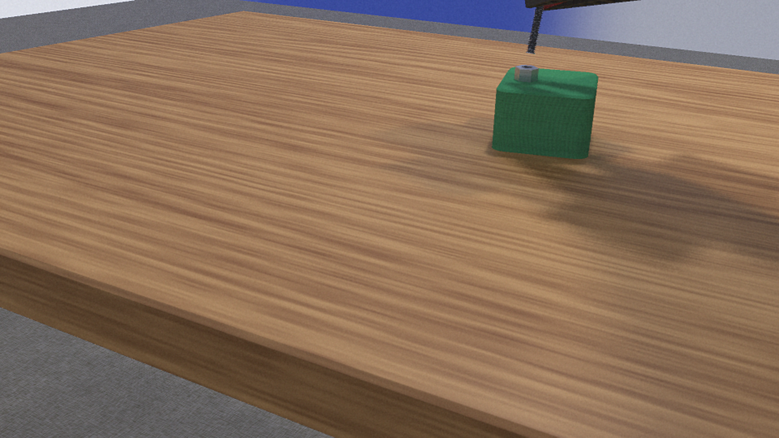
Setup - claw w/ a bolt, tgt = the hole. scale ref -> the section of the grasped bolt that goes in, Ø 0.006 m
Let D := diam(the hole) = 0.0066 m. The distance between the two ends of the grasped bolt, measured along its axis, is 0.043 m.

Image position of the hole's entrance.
(527, 67)
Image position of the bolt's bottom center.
(530, 53)
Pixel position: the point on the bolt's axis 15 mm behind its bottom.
(535, 27)
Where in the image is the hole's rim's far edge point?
(527, 65)
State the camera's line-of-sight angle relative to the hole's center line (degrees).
79
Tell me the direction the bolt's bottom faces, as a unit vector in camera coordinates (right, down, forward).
[-0.16, 0.95, 0.27]
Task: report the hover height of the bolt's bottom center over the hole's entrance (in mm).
8.0
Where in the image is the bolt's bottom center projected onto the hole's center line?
(528, 53)
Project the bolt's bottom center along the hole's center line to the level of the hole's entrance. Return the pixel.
(529, 67)
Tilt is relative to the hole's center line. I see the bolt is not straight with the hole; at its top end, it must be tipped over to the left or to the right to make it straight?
It must be tipped to the left.
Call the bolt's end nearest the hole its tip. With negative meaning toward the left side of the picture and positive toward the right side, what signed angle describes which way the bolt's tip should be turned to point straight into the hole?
+6°
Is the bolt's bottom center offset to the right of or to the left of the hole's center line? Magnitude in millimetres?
1.2 mm right
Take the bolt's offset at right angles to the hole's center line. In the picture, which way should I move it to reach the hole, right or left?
left
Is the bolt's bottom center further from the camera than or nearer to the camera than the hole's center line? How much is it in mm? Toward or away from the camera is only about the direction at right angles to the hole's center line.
Unclear from this view: probably between 4.0 mm nearer and 9.0 mm further. I'd look again from closer, or from another side.
